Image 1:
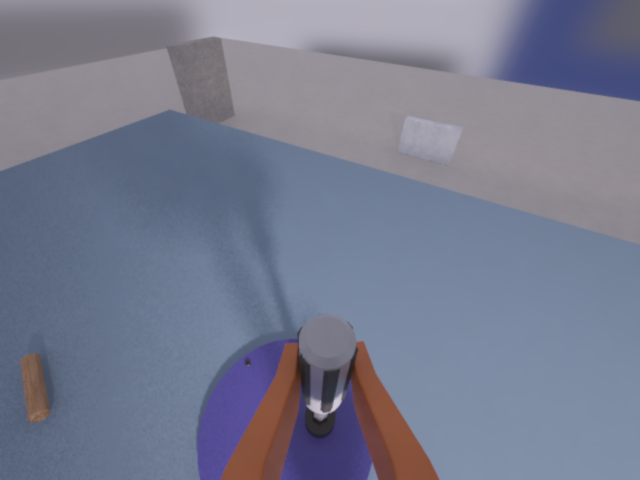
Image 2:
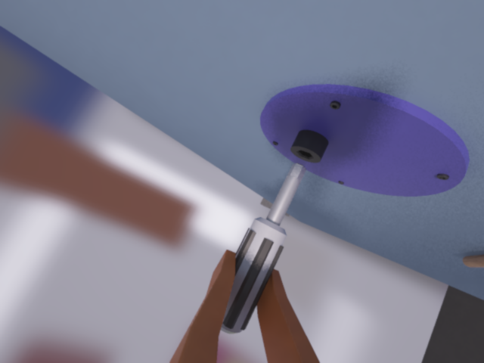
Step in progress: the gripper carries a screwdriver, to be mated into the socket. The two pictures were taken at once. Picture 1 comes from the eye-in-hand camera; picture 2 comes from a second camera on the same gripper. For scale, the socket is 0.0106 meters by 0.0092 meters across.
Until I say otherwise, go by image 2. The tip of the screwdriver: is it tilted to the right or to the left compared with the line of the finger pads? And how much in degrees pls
3 degrees right

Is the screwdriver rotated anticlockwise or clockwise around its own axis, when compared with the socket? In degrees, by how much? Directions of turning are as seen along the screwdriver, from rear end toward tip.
0 degrees

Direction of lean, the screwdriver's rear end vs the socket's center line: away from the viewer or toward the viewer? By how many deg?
0 degrees
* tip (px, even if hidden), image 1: (320, 412)
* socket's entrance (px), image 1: (320, 415)
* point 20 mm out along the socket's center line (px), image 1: (321, 407)
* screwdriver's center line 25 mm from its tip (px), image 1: (321, 401)
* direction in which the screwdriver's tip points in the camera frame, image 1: [-0.03, 0.72, 0.70]
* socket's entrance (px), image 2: (305, 154)
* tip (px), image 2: (300, 165)
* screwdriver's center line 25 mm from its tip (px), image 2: (284, 198)
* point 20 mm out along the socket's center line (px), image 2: (292, 180)
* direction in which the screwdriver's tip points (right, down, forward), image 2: [0.46, -0.88, 0.13]
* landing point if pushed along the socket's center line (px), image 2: (305, 154)
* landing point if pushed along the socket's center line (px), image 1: (320, 416)
